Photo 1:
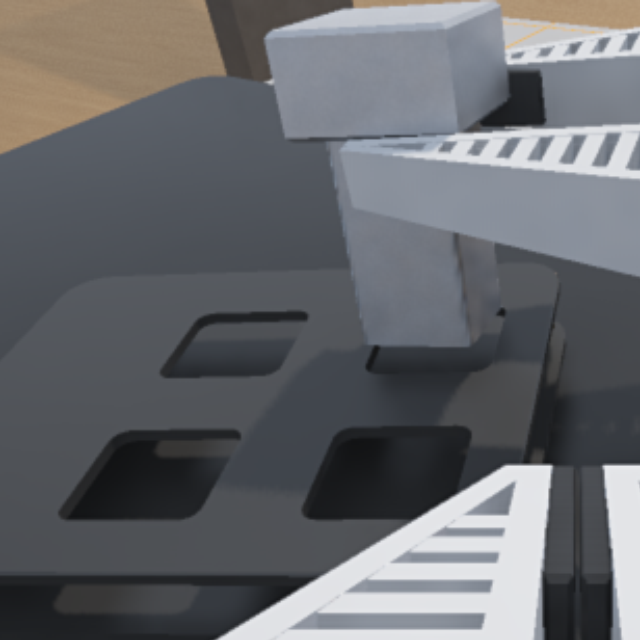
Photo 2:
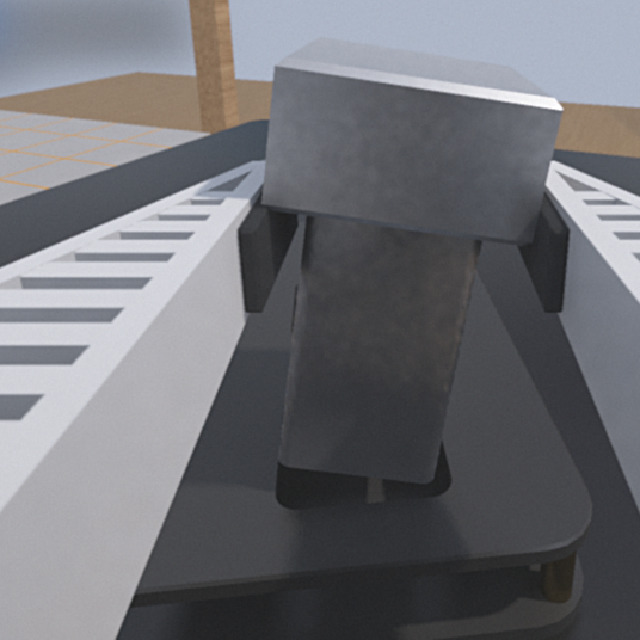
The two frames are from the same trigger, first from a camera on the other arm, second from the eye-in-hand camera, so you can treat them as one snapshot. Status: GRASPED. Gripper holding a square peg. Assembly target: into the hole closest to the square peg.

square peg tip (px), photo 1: (434, 324)
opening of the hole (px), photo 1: (437, 338)
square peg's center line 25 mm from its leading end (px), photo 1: (417, 206)
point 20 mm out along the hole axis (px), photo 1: (420, 252)
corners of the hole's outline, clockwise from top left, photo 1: (390, 308), (508, 304), (489, 371), (361, 374)
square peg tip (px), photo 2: (360, 422)
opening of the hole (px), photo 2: (361, 439)
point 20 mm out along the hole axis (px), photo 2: (358, 335)
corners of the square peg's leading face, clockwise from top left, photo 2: (300, 371), (428, 387), (434, 485), (275, 465)
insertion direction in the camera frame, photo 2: [0.00, 0.95, 0.32]
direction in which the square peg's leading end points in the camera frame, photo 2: [-0.15, 0.94, 0.29]
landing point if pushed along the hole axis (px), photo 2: (361, 439)
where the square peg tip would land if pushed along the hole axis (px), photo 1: (437, 338)
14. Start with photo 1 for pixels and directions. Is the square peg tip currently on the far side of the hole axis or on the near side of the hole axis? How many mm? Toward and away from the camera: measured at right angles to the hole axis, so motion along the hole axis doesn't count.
0.0 mm
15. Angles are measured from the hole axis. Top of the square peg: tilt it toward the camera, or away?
Toward
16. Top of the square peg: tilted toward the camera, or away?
Away
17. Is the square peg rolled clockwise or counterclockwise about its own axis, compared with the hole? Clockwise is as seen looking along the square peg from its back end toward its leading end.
clockwise
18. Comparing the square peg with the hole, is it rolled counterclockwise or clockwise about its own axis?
clockwise
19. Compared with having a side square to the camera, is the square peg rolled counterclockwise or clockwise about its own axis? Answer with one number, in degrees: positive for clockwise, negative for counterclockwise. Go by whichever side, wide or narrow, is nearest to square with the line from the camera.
22.3
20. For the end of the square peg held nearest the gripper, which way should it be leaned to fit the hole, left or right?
left
